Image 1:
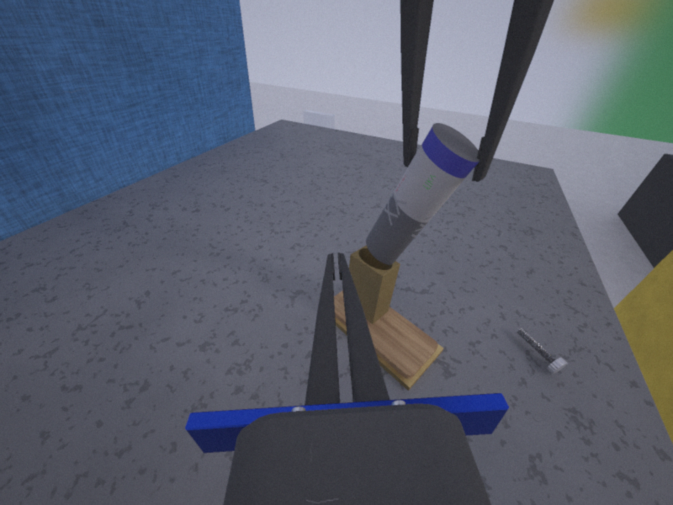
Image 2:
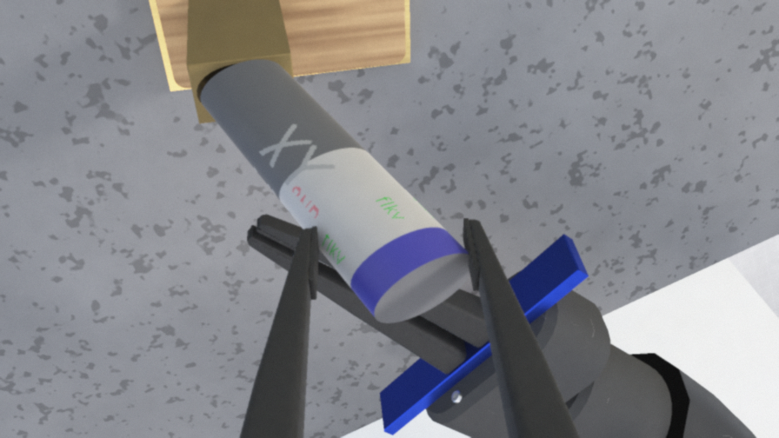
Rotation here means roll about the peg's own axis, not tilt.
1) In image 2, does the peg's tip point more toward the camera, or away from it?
Away
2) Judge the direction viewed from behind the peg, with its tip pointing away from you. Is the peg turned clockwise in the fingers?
Yes
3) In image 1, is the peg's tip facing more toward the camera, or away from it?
Away
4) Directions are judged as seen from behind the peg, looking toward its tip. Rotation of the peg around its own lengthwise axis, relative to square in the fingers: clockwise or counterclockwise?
Clockwise
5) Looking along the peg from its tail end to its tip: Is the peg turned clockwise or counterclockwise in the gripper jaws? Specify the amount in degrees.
2° clockwise
